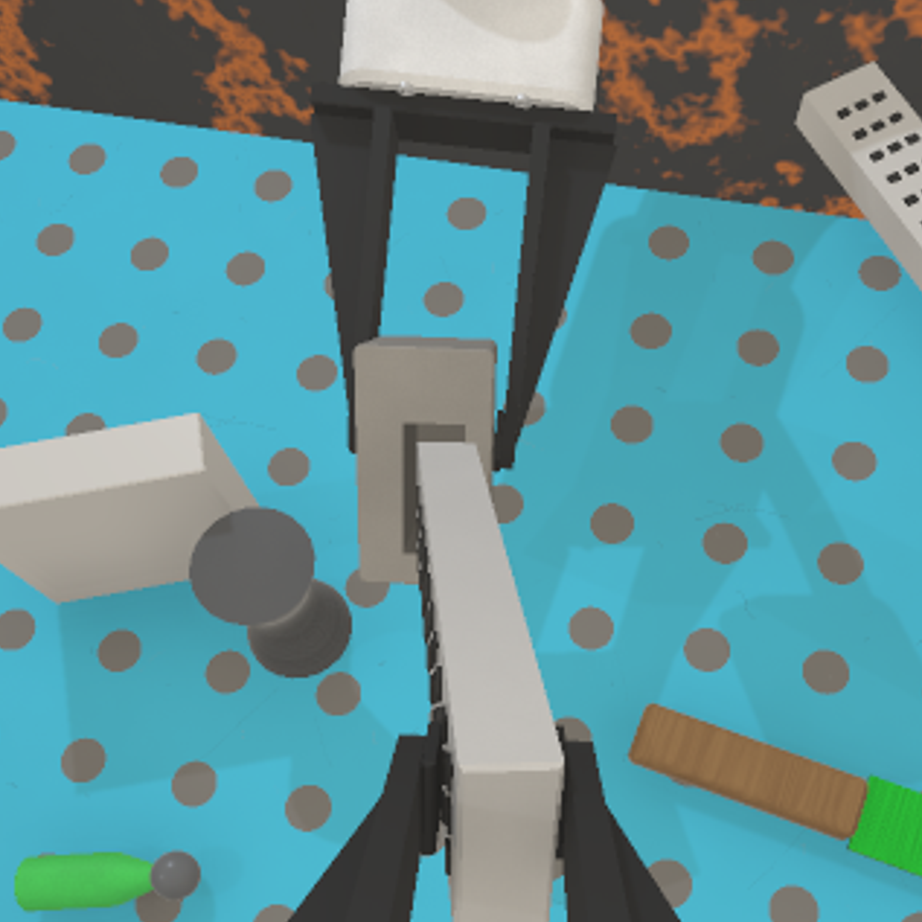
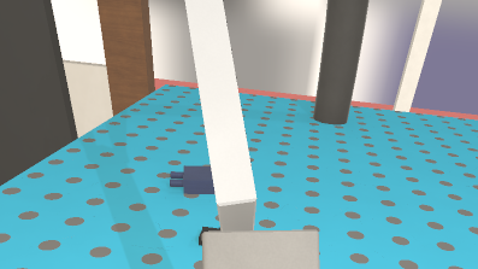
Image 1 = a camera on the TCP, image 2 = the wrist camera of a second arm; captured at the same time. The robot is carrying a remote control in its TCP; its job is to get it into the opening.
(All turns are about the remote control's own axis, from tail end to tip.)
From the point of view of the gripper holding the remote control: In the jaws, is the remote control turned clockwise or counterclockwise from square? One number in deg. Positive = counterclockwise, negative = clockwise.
-1
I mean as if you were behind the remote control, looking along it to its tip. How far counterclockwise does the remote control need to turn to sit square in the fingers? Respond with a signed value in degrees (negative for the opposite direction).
1
